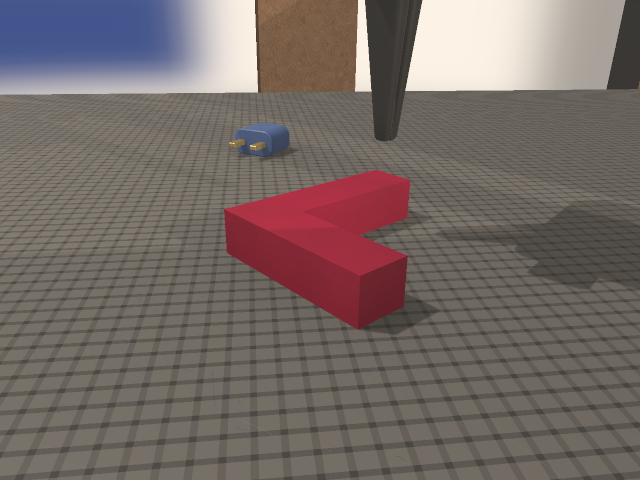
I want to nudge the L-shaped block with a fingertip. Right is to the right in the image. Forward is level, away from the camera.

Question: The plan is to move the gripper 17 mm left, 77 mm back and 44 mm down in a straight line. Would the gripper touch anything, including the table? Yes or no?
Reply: Yes
